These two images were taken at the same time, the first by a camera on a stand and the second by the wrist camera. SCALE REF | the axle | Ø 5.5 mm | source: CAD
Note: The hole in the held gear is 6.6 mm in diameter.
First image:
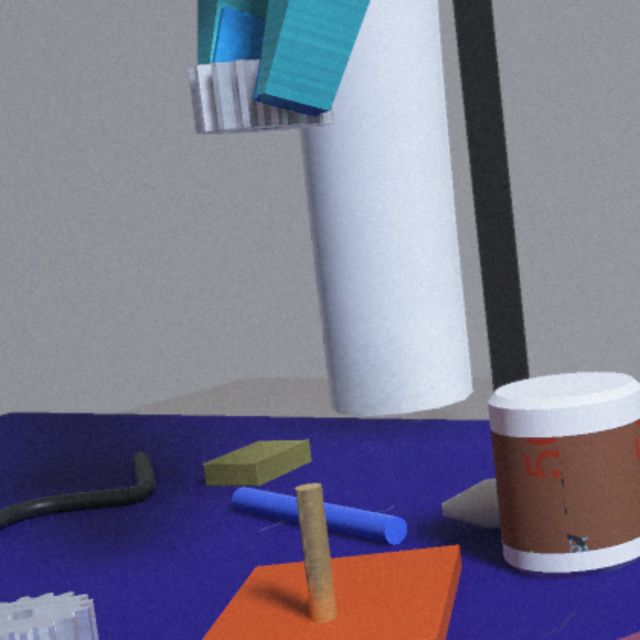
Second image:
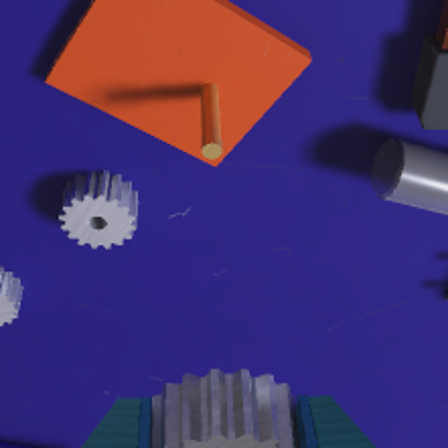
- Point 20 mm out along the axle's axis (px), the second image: (214, 203)
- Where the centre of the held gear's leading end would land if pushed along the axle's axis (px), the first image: (310, 486)
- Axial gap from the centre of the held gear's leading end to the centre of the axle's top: 0.0756 m
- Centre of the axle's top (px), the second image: (212, 151)
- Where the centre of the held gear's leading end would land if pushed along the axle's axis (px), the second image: (212, 149)
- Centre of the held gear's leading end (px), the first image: (266, 128)
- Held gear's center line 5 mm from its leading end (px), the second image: (224, 427)
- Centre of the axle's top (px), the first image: (308, 486)

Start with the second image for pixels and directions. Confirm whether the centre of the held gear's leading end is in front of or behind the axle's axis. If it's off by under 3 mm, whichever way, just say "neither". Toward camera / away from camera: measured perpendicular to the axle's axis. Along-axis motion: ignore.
neither

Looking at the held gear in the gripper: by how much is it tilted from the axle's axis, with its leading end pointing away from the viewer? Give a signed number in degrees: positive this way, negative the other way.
0
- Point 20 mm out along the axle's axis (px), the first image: (296, 394)
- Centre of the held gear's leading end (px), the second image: (223, 404)
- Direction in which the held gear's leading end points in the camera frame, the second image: [0.00, -0.68, 0.73]
